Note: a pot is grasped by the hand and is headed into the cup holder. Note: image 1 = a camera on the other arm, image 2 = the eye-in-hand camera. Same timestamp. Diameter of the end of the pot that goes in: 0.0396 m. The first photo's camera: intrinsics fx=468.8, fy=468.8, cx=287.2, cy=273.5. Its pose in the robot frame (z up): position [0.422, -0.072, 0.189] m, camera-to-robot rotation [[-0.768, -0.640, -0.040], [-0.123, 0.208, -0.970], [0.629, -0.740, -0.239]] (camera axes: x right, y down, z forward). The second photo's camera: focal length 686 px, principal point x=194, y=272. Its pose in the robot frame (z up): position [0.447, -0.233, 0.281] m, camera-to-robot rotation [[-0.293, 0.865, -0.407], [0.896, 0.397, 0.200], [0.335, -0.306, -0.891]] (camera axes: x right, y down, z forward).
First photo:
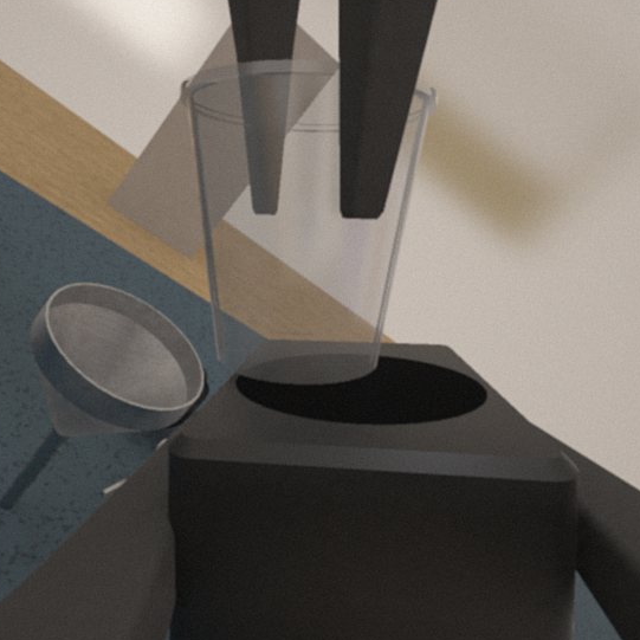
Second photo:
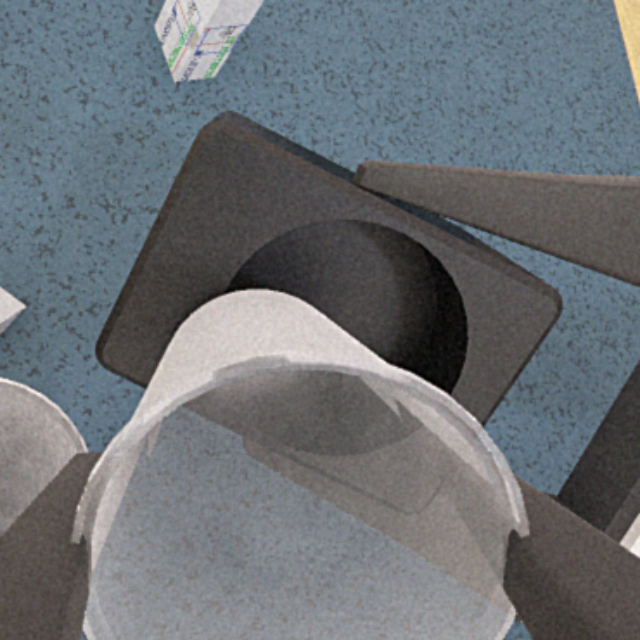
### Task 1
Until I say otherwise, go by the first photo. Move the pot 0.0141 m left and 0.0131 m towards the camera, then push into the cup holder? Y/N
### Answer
No. That move goes the wrong way. Tilt the pot's back end 2 deg left and 4 deg away from the camera, pivoting on its tip. Shift the pot 0.0141 m right and 0.0131 m towards the camera. Then slide it straight in.
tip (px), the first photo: x=296, y=355
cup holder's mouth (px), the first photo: x=356, y=380
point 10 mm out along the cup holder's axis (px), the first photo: x=357, y=335
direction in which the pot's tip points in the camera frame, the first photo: [-0.04, 0.99, 0.13]
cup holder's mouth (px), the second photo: x=338, y=343
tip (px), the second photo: x=254, y=377
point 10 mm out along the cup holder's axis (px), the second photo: x=345, y=360
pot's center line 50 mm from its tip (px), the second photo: x=286, y=516
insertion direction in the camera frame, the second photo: [0.08, -0.26, 0.96]
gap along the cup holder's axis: 0.0022 m
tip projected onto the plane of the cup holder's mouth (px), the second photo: x=254, y=373
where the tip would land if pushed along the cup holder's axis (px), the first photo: x=296, y=364
